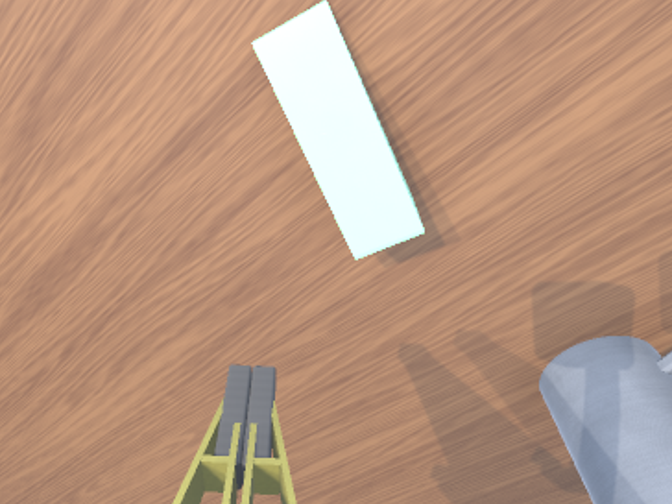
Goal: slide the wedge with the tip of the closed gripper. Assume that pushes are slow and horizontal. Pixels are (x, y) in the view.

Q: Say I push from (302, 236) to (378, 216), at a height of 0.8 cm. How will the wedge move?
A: It slides, and turns counterclockwise by about 25° (seen from above).

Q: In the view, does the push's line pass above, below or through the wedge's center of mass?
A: Below it
